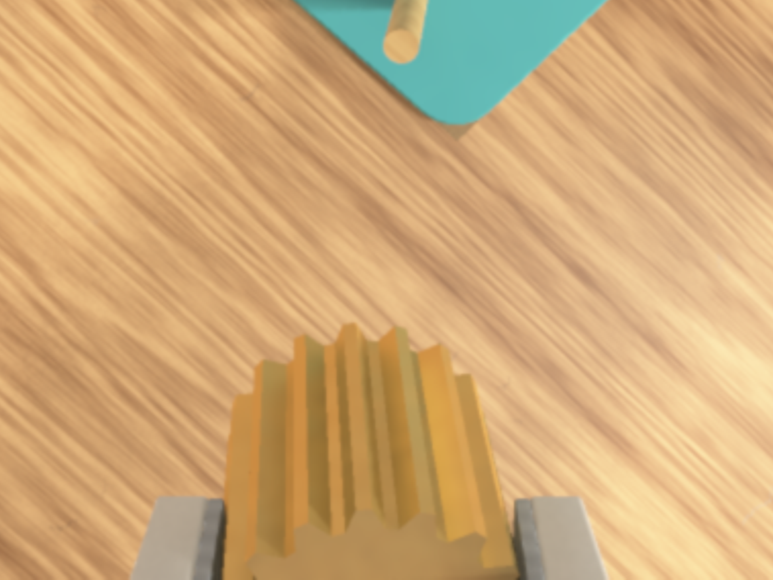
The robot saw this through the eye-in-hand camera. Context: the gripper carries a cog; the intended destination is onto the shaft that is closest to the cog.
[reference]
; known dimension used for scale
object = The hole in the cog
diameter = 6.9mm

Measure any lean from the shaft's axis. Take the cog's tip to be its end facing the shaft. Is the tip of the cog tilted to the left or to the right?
The tip is tilted to the left.
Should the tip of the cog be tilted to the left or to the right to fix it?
The tip should be tilted to the right.
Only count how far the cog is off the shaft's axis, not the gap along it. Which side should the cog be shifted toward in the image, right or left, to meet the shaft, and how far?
Left, 4 mm
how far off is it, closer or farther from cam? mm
farther, 3 mm
